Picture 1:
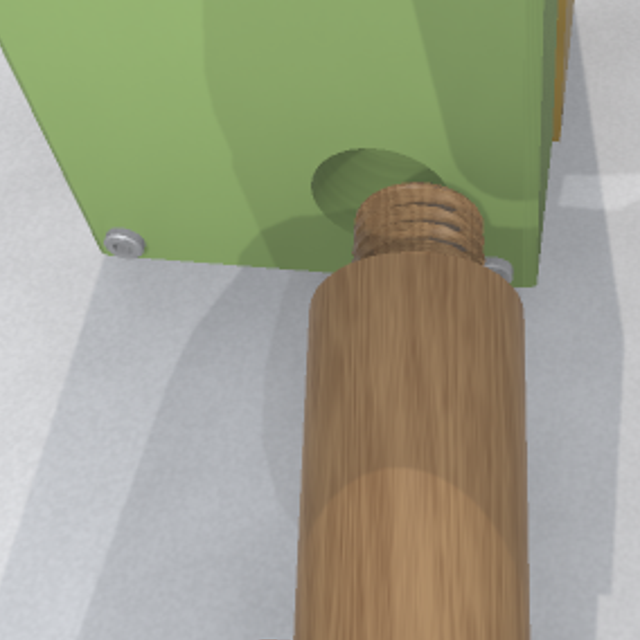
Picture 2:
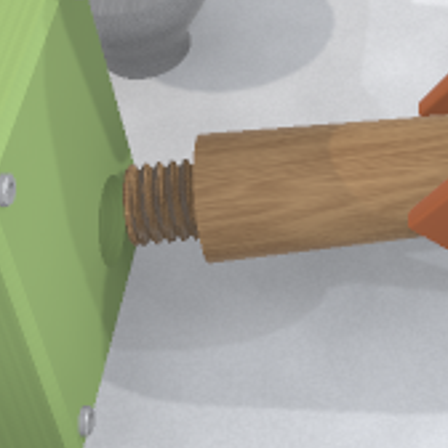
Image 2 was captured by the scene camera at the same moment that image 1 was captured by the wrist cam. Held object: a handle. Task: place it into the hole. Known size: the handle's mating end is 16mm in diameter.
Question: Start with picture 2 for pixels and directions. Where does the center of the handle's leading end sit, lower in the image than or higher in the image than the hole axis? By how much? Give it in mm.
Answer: 3 mm higher
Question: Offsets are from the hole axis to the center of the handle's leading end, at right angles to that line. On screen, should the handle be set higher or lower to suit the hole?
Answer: lower
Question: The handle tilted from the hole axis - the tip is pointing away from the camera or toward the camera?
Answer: Toward
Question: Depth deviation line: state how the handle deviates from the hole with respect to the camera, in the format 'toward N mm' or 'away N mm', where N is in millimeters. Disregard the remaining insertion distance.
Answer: away 4 mm
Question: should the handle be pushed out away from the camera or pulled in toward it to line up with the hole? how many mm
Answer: pulled in toward the camera, 4 mm
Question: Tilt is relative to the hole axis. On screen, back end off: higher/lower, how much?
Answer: Higher, 5°
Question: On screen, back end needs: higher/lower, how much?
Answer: Lower, 5°
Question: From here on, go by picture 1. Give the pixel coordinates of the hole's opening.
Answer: (382, 198)
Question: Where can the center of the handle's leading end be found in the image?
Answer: (419, 222)
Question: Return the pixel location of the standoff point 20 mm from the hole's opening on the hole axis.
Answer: (354, 331)
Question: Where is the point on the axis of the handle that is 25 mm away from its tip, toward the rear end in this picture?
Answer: (416, 397)
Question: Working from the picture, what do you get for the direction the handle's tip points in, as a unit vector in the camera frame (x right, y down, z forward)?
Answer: [-0.06, -0.84, 0.53]
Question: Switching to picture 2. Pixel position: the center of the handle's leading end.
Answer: (130, 205)
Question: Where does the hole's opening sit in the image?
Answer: (112, 220)
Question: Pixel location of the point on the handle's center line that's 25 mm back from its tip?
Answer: (259, 192)
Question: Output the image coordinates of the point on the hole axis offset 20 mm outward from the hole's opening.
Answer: (215, 220)
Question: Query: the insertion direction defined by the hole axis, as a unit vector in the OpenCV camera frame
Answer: [-0.99, 0.04, 0.14]
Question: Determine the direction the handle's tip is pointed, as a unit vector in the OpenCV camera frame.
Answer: [-0.99, 0.11, 0.03]
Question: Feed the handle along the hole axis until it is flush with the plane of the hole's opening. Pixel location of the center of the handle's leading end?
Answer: (118, 205)
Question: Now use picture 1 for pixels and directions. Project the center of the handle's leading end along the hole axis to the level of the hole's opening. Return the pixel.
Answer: (422, 207)
